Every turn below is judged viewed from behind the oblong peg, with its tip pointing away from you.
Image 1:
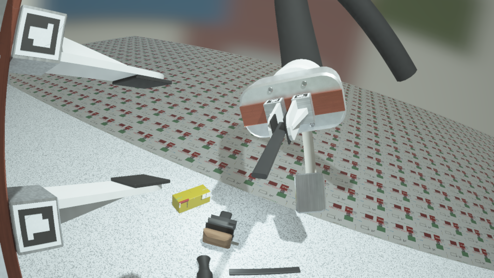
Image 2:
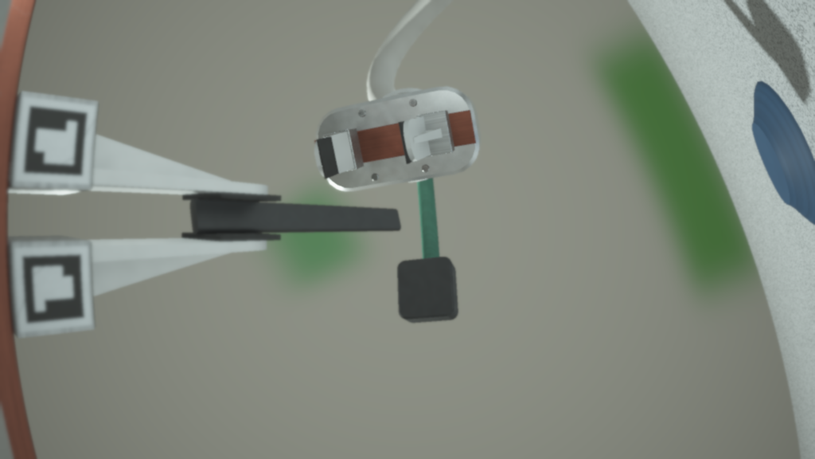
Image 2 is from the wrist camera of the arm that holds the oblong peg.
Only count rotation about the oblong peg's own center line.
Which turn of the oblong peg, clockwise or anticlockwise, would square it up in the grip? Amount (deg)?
15° clockwise
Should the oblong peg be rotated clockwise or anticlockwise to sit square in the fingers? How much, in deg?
15° clockwise
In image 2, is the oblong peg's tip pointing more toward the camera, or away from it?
Away
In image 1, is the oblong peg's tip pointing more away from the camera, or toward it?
Toward
